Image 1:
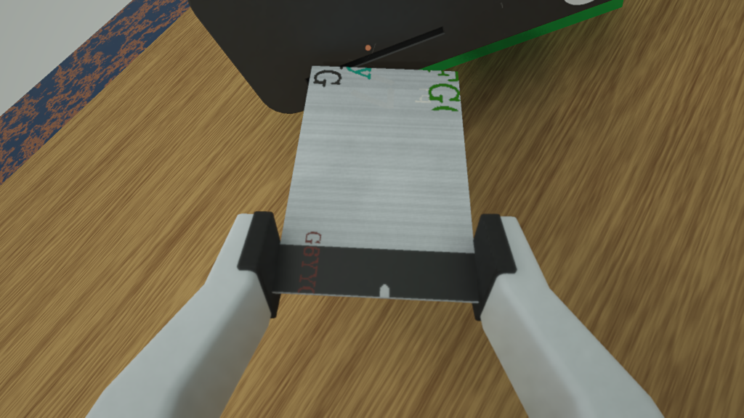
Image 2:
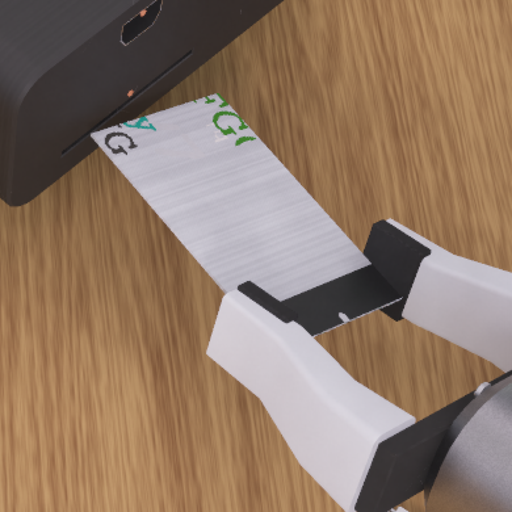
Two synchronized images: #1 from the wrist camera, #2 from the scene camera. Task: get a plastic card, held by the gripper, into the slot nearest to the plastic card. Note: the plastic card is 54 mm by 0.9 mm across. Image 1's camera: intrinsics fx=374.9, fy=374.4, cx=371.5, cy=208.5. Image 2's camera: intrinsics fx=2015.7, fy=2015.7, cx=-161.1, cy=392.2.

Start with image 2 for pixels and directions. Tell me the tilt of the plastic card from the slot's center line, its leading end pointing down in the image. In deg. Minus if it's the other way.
-9
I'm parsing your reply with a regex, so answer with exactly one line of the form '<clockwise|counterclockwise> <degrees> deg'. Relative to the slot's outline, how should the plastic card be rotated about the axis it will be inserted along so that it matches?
counterclockwise 20 deg
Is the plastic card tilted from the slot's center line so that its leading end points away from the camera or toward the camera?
Away
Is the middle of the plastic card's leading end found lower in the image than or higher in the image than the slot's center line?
Higher
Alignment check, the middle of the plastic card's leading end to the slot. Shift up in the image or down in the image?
Down
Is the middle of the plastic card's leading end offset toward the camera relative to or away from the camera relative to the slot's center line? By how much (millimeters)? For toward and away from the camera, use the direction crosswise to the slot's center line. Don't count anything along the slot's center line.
Away, 3.3 mm
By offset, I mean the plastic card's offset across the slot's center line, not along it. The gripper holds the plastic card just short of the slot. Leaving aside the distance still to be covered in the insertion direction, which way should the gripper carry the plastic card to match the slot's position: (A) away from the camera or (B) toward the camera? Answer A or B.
B
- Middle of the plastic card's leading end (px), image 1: (384,69)
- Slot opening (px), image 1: (372,57)
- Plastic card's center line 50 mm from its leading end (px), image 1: (379,182)
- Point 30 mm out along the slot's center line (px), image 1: (379,109)
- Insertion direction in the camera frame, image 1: [-0.08, -0.82, 0.57]
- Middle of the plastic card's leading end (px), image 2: (155,113)
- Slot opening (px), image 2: (128,102)
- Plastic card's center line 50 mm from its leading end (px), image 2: (260,233)
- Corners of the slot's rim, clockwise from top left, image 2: (62,151), (193,48), (192,53), (62,156)
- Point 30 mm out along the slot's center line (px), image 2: (202,162)
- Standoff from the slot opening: 7.7 mm
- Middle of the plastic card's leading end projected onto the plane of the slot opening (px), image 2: (136,98)
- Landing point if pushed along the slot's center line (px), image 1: (382,57)
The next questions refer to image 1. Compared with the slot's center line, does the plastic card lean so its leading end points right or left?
Right
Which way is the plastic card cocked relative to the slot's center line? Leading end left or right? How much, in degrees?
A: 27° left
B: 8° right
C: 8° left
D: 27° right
B
